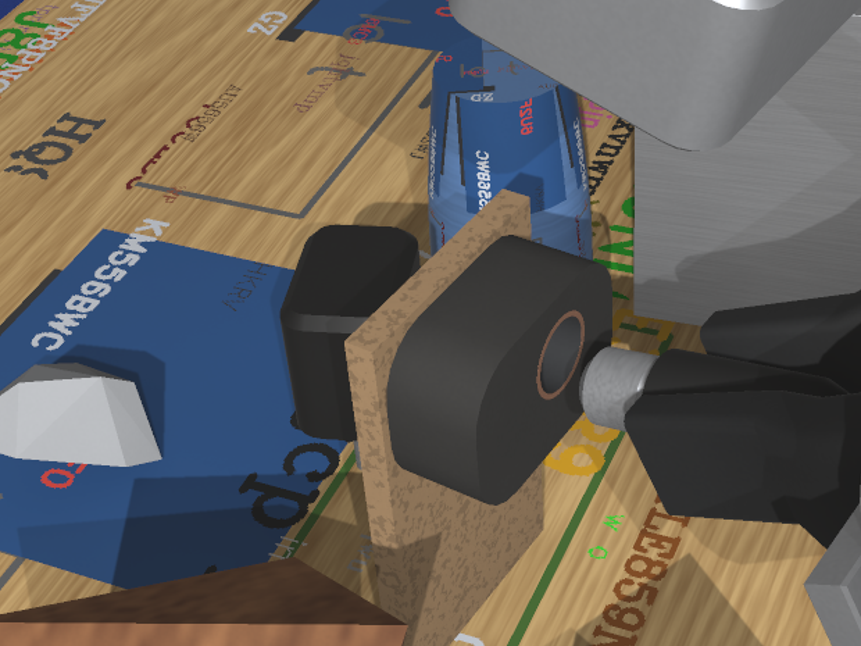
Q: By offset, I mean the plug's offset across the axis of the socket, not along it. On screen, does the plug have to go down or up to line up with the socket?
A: Up

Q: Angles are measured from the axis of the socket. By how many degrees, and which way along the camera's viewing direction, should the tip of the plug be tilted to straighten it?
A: 9° toward the camera

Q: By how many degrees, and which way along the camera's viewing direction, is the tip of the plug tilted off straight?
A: 9° away from the camera

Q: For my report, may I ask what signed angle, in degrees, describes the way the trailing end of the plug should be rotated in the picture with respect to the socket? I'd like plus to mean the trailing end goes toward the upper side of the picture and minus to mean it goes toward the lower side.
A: -7°

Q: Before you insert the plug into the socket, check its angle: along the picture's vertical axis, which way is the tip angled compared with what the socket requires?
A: Down

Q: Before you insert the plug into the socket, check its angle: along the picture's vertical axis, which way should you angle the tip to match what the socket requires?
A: Up

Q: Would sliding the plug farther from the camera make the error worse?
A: No

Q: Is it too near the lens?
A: Yes

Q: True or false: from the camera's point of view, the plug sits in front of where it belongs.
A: True
